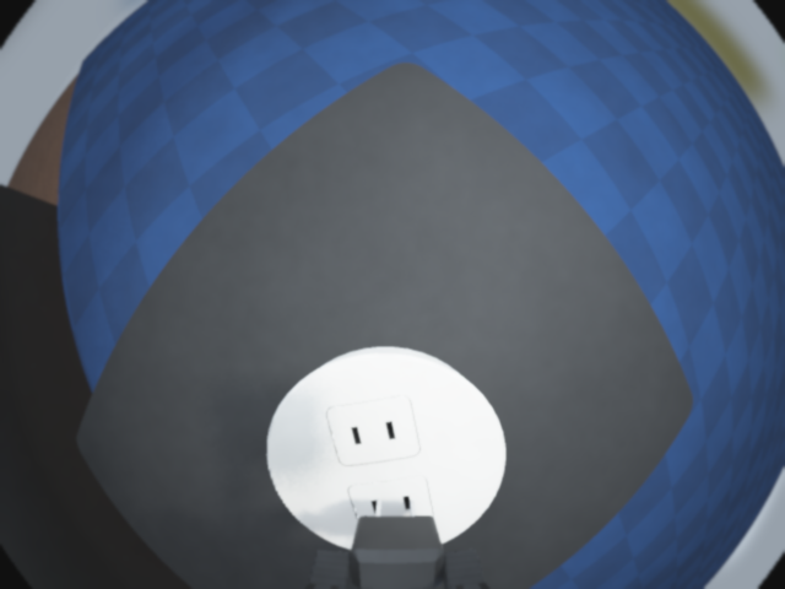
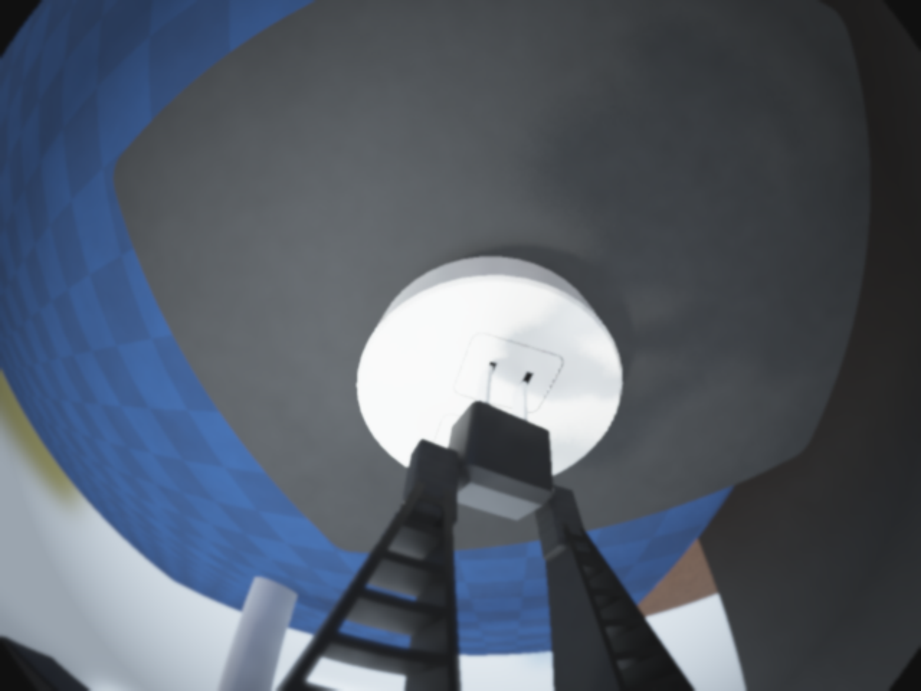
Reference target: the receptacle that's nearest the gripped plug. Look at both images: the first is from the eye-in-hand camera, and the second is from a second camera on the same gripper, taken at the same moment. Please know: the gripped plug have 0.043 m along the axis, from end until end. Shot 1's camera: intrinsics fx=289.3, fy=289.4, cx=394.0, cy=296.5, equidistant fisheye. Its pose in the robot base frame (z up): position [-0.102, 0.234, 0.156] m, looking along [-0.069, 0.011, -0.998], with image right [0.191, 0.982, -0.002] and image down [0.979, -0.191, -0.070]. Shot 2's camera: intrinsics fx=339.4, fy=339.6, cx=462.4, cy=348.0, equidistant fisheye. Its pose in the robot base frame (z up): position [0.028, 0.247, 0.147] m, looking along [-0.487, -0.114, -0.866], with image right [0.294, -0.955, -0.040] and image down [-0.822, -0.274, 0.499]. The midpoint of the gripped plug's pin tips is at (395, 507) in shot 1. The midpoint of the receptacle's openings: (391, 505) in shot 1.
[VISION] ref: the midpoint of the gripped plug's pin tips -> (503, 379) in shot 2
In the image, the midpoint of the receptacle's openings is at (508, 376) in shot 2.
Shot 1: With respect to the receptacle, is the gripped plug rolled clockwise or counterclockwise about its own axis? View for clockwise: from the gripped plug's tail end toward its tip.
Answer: Clockwise
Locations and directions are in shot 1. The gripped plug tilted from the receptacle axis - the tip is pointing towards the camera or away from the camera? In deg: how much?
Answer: Away, 9 deg
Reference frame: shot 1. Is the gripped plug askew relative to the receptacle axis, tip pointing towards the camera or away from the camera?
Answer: Away
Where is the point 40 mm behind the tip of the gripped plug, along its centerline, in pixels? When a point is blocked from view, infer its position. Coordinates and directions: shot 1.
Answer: (397, 569)
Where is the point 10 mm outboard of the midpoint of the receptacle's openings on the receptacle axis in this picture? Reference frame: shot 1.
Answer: (391, 520)
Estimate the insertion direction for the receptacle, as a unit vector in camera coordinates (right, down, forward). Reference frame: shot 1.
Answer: [0.00, 0.07, 1.00]
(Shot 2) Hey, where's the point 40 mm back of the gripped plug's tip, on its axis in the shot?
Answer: (496, 491)
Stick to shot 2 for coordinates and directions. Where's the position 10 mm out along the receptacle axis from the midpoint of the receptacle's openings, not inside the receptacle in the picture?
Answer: (510, 395)
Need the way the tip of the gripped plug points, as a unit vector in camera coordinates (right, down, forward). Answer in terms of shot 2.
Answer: [0.12, -0.61, 0.79]
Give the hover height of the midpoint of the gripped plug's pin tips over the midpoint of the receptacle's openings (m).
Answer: 0.0022 m
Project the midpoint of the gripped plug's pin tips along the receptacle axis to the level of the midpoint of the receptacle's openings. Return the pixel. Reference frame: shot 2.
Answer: (502, 375)
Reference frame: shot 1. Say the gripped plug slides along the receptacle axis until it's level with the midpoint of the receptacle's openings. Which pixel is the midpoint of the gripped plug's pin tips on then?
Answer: (395, 503)
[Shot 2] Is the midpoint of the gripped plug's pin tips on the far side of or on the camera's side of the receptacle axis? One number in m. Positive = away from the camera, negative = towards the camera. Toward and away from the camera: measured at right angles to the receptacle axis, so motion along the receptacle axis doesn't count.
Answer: -0.0005
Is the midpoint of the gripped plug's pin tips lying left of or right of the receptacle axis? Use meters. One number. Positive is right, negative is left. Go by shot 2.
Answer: -0.0018
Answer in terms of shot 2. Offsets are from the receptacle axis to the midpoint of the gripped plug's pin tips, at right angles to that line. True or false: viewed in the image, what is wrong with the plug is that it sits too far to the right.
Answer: False
